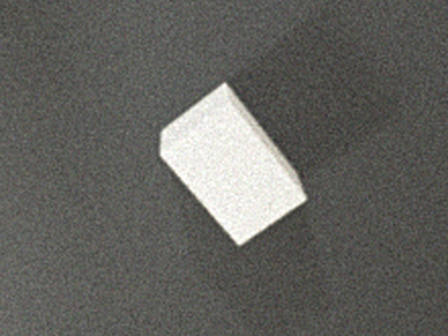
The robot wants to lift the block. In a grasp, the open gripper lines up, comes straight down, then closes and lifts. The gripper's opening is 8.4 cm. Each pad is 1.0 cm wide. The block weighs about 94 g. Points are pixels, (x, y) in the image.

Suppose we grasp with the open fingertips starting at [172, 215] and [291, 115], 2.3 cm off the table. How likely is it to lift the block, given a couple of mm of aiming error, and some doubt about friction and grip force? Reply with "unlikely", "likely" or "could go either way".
likely
